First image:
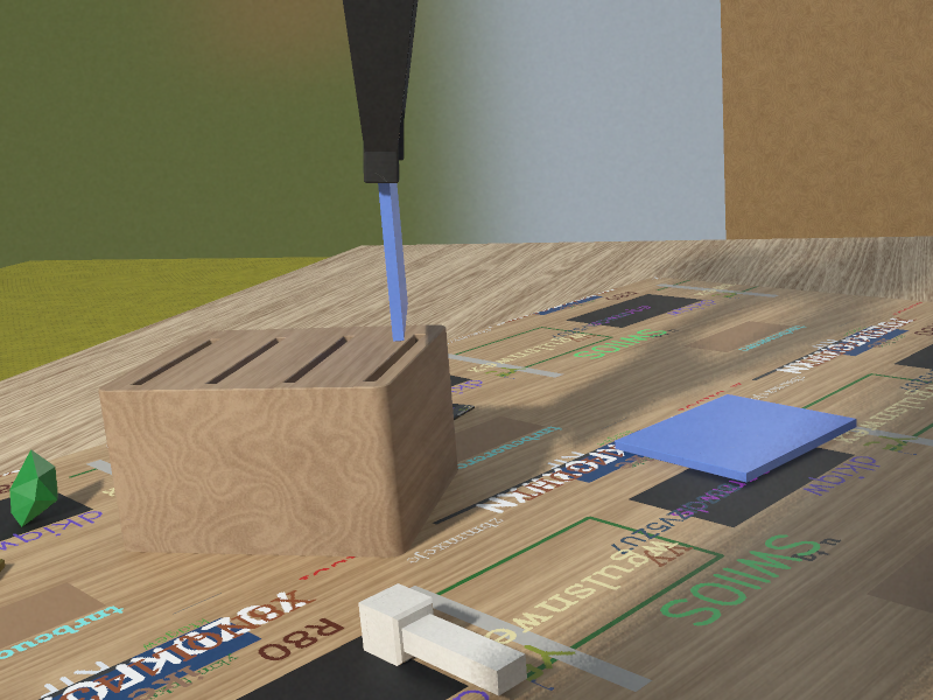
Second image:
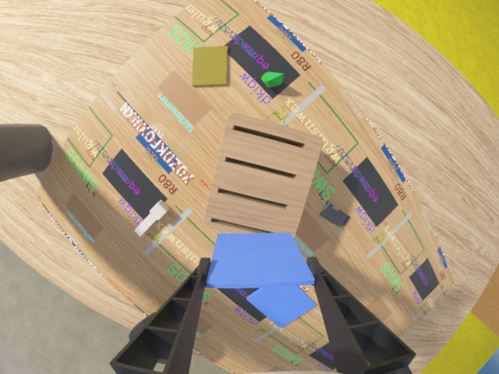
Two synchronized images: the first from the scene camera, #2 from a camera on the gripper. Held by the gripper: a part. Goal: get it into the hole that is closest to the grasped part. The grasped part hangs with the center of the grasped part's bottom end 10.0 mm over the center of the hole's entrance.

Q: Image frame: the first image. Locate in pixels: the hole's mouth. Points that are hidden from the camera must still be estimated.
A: (396, 355)
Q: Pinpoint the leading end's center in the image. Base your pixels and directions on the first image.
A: (401, 321)
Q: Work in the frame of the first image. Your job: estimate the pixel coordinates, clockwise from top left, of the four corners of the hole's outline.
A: (363, 381), (414, 334), (424, 333), (375, 380)
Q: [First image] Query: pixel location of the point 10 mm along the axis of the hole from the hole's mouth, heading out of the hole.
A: (393, 326)
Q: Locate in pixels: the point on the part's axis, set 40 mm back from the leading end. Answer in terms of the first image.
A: (390, 204)
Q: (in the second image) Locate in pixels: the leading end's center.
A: (254, 234)
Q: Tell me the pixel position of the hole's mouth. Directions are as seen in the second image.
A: (245, 228)
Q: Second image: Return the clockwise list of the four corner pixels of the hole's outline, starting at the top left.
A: (211, 218), (279, 233), (278, 237), (210, 222)
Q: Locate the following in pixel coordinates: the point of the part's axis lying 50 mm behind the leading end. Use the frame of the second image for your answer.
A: (258, 264)
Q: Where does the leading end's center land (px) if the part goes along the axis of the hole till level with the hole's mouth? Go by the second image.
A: (253, 230)
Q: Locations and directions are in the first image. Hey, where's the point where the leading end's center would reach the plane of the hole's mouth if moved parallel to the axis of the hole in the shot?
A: (403, 349)
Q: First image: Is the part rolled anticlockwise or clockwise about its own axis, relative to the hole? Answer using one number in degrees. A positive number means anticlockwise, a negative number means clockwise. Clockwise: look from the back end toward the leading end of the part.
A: 14
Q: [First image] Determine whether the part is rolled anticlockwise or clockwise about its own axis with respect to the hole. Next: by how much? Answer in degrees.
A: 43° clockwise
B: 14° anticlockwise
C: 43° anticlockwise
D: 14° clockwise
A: B
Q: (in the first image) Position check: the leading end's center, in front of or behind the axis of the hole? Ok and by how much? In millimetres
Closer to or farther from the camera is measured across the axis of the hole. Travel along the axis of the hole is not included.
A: behind, 7 mm
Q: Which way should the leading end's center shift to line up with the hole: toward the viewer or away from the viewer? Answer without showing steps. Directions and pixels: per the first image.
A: toward
